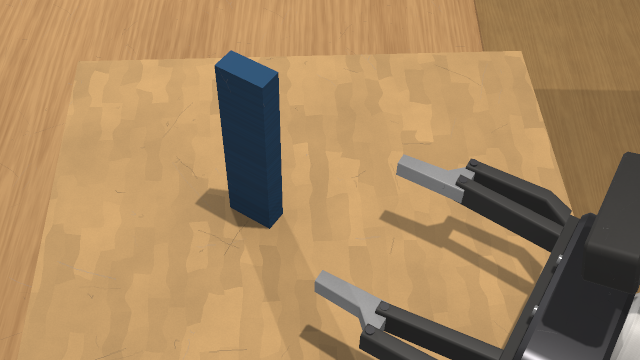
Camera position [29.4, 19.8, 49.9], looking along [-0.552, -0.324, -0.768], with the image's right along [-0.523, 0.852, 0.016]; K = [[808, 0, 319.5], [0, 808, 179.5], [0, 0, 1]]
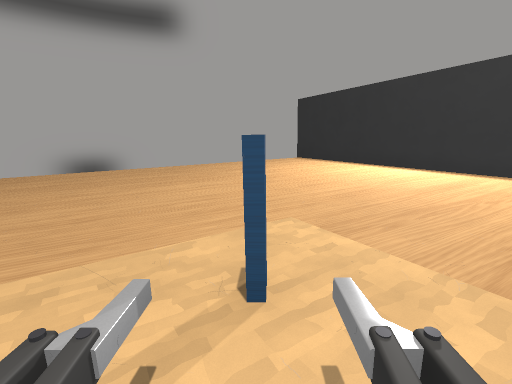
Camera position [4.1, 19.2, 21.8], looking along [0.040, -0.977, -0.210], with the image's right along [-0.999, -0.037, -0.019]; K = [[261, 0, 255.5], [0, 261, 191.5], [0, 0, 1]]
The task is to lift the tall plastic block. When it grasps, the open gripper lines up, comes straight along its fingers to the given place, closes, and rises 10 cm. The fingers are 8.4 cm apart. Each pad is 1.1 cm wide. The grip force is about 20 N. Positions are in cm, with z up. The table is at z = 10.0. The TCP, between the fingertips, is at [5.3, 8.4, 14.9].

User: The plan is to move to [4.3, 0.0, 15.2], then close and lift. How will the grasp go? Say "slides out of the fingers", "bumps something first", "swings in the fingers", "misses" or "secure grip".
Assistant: secure grip
